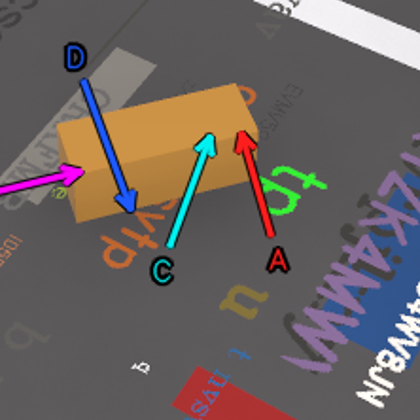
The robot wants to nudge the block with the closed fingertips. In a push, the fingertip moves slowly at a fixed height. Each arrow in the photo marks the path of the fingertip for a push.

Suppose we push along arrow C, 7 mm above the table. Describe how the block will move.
It slides, and turns counterclockwise by about 30° (seen from above).

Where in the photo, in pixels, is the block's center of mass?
[157, 152]

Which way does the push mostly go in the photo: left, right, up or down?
up
